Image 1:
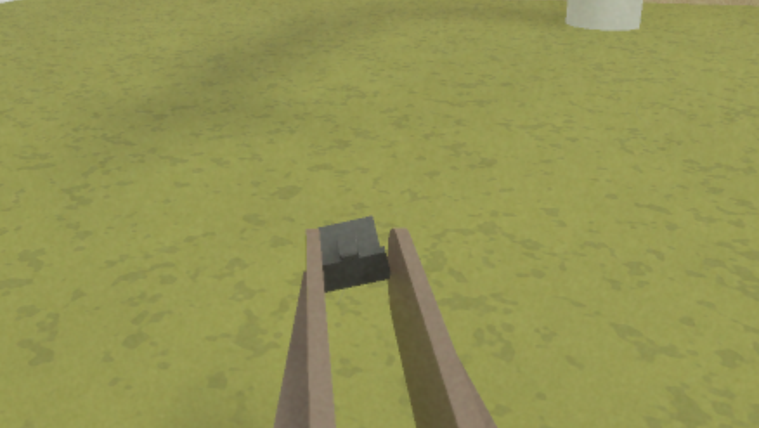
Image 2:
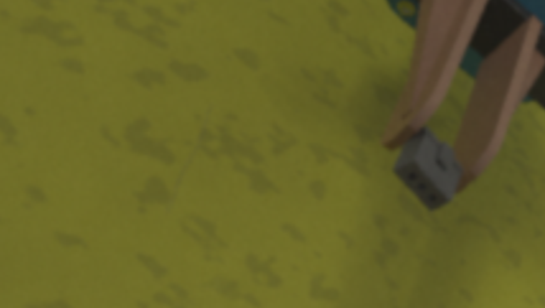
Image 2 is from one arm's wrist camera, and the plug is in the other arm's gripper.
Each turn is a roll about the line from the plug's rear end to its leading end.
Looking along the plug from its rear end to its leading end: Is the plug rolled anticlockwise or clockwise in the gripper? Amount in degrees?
anticlockwise, 14°
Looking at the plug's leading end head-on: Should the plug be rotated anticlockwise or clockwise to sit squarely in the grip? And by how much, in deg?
anticlockwise, 14°
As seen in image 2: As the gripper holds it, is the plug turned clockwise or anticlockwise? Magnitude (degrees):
clockwise, 14°
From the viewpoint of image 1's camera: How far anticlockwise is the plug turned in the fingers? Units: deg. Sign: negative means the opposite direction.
14
